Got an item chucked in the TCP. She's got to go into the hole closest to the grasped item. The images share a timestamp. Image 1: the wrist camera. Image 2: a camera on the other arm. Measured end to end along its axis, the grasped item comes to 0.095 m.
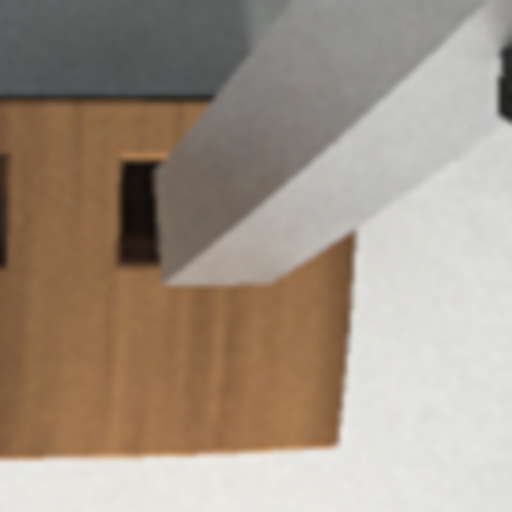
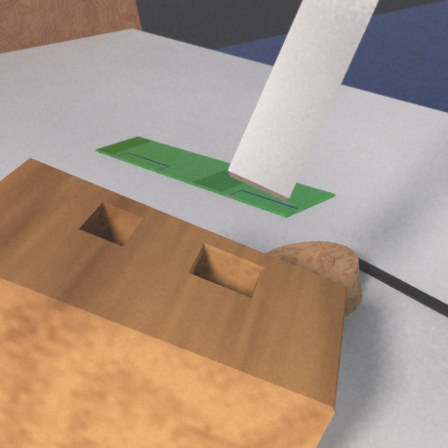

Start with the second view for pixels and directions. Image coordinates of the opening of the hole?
[228, 270]
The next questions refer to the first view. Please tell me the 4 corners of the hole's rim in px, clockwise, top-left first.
[122, 158], [220, 158], [217, 262], [119, 264]
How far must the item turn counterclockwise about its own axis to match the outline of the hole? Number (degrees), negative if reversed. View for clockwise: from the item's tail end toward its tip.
0
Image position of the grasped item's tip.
[210, 229]
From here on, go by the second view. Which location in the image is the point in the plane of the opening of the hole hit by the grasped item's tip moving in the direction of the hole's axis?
[224, 269]
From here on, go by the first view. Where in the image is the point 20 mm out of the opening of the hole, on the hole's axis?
[211, 224]
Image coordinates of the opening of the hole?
[171, 211]
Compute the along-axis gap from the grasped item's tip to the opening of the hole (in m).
0.0228 m
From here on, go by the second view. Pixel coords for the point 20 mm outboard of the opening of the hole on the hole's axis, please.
[257, 199]
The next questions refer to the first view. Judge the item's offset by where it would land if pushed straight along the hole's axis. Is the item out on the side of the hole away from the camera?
No
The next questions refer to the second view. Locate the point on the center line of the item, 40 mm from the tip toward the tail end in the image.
[331, 21]
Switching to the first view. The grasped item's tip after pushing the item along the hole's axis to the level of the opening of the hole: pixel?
[164, 213]
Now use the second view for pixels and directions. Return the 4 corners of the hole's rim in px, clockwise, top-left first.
[205, 244], [262, 267], [252, 296], [191, 272]
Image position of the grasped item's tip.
[257, 187]
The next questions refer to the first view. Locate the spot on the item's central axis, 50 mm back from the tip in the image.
[386, 68]
